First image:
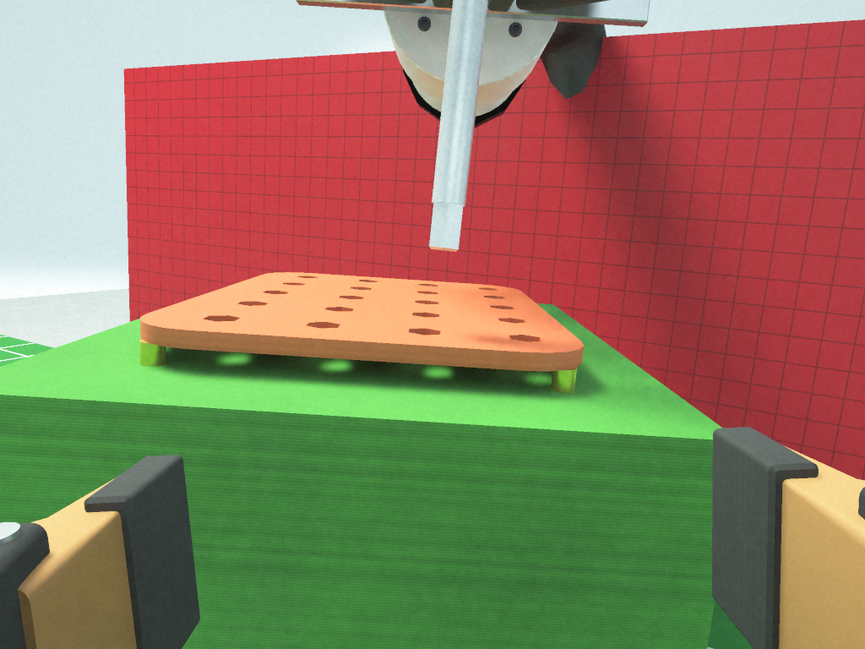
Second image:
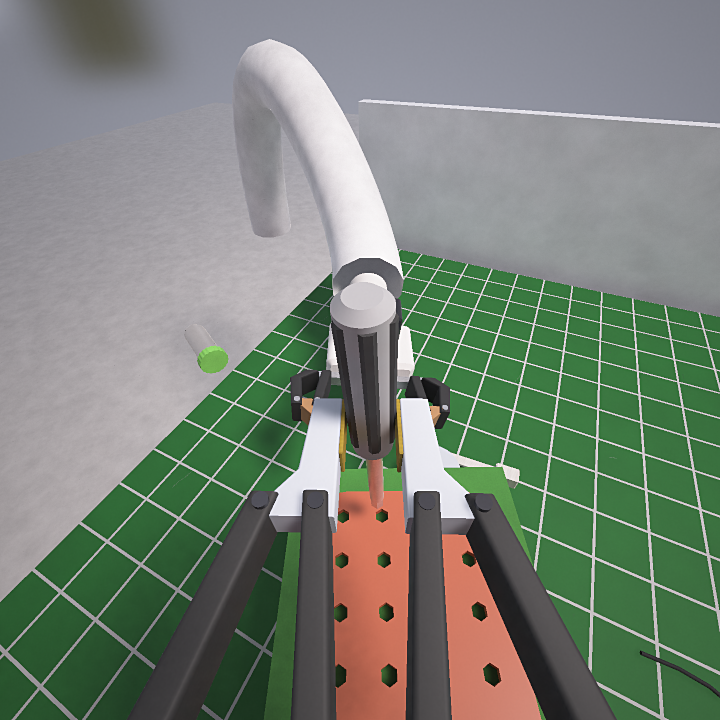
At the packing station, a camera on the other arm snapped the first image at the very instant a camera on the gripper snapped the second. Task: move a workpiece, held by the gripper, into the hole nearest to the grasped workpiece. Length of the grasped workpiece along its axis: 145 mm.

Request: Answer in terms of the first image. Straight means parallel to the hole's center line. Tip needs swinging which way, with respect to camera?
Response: Away from the camera.
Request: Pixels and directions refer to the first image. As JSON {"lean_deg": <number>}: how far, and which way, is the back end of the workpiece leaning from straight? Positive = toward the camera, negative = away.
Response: {"lean_deg": -4.7}
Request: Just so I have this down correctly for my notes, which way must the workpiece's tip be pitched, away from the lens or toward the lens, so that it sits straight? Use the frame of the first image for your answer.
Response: Away
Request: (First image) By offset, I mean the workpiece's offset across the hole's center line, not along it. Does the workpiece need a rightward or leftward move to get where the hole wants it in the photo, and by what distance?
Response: Leftward, 3.0 mm
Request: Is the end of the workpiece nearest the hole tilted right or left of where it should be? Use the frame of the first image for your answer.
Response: left
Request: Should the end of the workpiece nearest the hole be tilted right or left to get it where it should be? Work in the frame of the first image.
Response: right
